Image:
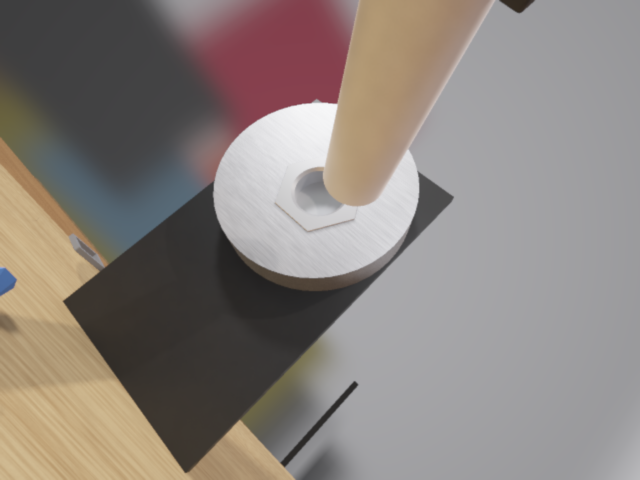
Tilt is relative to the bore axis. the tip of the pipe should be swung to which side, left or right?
right

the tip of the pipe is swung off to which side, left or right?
left

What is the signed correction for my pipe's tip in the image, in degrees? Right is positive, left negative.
8°

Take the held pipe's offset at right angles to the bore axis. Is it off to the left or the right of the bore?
right

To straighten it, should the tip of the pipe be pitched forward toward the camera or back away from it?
The tip should be pitched forward toward the camera.

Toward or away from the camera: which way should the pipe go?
Away from the camera

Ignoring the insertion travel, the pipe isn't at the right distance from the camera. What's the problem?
It's too close to the camera.

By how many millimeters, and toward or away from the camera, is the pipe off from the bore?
19 mm toward the camera.
